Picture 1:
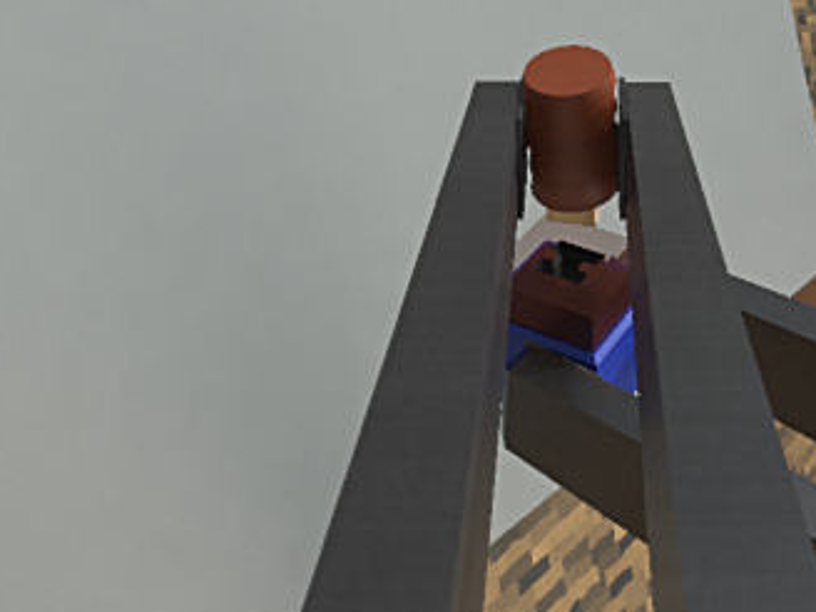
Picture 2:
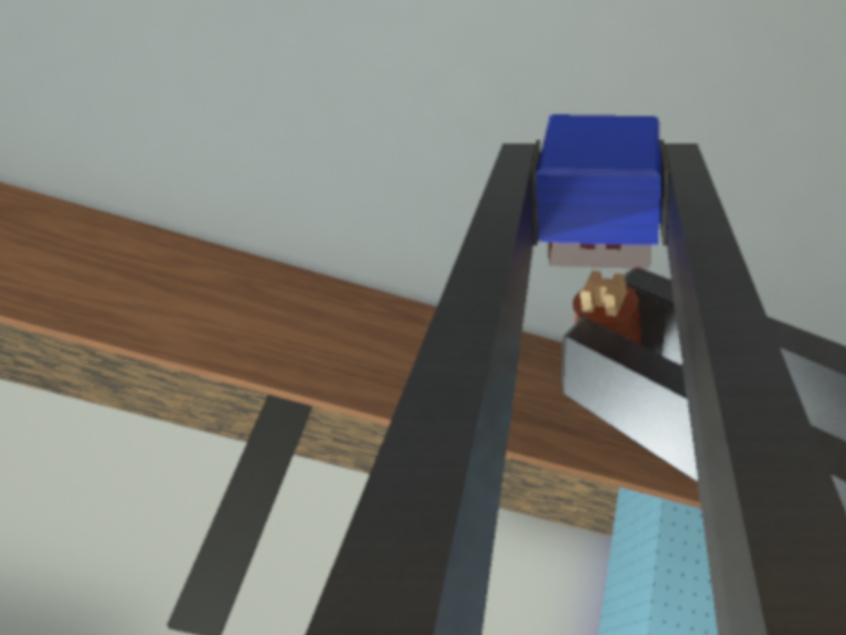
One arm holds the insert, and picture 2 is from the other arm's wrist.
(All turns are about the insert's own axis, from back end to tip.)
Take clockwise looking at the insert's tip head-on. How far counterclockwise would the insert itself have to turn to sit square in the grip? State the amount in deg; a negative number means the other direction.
-14

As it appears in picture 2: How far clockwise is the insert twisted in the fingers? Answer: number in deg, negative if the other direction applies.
-14

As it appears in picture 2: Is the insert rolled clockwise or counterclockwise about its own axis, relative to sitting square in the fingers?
Counterclockwise
